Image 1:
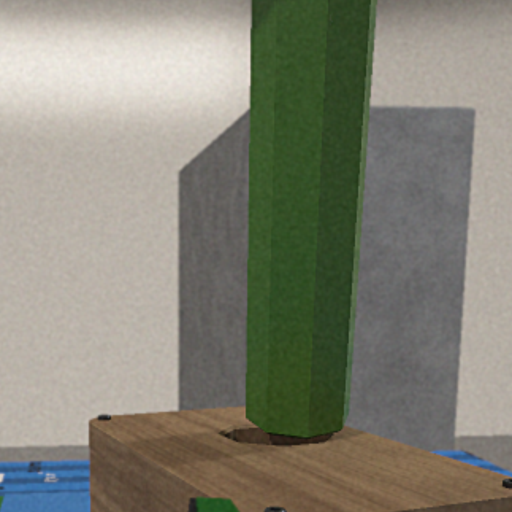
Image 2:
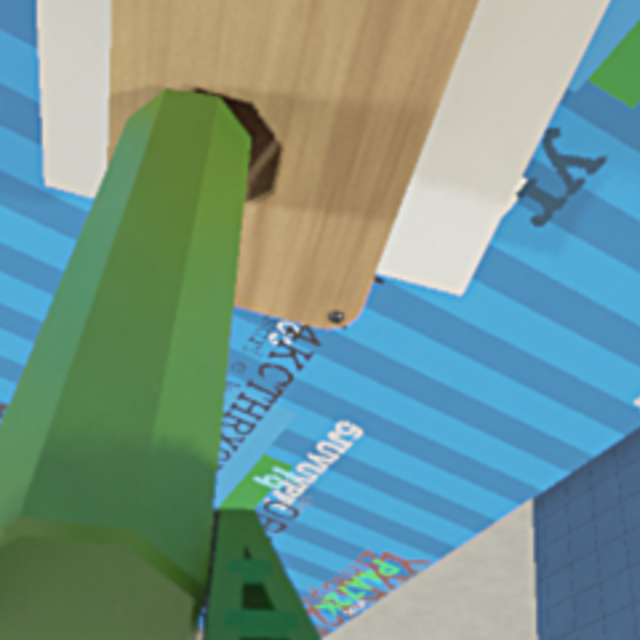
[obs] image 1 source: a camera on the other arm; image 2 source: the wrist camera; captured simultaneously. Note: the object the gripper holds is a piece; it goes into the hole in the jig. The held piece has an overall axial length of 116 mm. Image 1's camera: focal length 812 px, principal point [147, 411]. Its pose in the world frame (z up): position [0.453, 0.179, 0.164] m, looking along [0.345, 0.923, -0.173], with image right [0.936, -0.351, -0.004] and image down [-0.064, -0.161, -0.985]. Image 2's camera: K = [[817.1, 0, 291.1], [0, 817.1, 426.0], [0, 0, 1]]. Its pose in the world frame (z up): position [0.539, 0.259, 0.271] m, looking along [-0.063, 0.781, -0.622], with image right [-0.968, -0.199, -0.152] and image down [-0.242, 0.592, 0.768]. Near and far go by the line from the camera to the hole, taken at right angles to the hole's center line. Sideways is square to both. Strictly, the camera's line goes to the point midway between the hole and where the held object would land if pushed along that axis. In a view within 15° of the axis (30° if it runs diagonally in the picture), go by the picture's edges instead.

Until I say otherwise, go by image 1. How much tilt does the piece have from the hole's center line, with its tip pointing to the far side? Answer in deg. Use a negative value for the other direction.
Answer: 13
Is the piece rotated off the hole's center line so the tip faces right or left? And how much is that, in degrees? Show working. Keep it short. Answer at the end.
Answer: Tip at [297, 419]
50 mm back along its center line: [305, 226]
If it were straight, that would be at [302, 223]
The difference has a component of 1.7 px right
At about 4.16 px/mm, that's 1.7 / 4.16 = 0.4 mm
Its back end leans asin(0.4 / 50) = 0° that way
Final answer: 0°
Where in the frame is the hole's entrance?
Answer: [275, 433]
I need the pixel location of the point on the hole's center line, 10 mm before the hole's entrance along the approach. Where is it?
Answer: [276, 396]
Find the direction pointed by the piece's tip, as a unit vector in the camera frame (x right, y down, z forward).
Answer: [0.03, 0.92, 0.39]
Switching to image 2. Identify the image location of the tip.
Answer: [188, 151]
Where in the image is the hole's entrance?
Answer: [215, 154]
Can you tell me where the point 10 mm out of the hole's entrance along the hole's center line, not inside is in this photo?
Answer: [205, 182]
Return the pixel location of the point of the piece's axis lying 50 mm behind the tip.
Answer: [157, 275]
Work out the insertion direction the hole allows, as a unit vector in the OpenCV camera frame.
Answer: [0.15, -0.77, 0.62]
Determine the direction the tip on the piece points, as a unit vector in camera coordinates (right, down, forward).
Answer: [0.00, -0.65, 0.76]
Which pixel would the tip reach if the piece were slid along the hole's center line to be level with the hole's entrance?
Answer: [192, 141]
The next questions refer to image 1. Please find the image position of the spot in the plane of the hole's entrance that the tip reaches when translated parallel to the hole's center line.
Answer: [296, 433]
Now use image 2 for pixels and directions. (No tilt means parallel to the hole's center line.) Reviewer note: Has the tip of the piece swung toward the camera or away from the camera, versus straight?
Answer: The tip has swung 13° away from the camera.
